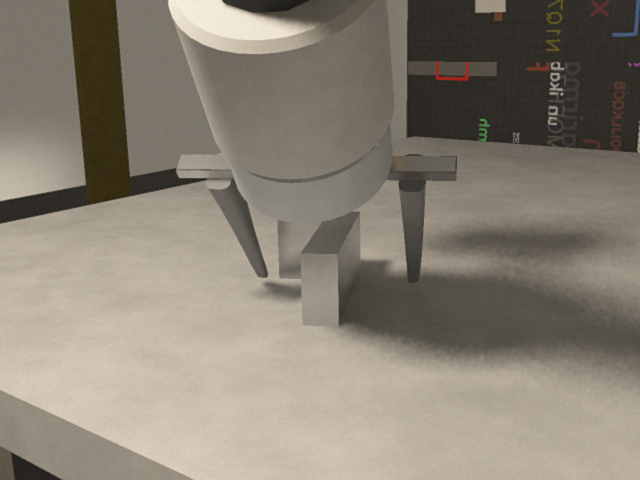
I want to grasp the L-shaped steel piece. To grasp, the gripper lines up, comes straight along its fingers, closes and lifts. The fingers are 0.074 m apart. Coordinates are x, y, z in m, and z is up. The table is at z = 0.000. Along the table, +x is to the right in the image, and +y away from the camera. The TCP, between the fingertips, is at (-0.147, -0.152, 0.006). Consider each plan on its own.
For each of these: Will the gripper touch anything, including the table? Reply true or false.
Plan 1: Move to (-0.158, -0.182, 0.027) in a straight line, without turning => false
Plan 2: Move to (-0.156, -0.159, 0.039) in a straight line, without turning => false
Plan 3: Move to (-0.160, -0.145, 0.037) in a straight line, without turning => false
